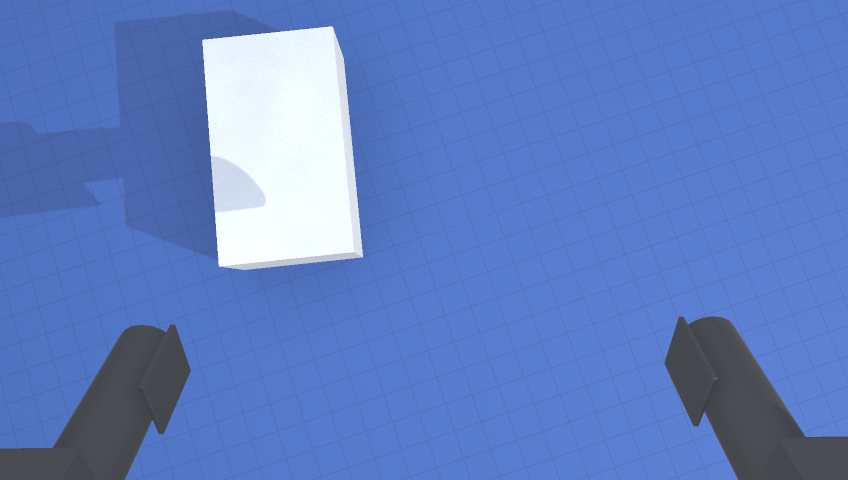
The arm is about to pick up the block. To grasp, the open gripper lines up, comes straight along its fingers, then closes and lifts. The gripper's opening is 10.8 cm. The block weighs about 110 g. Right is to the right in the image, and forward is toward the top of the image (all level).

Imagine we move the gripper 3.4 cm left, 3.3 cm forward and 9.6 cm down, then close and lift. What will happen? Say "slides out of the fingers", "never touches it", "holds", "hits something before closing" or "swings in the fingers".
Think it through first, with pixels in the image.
Open fingertips: (202, 241) and (478, 236)
Their height above the table: 1.2 cm
Way in: clear.
The fingers overlap it by 2.0 cm from their tips.
Width at the pads: 5.1 cm
Once gripped, the pads press on it about 10° from head-on.
Weight: about 110 g
Center of mass: (286, 153)
The pads can hold that.
Answer: holds
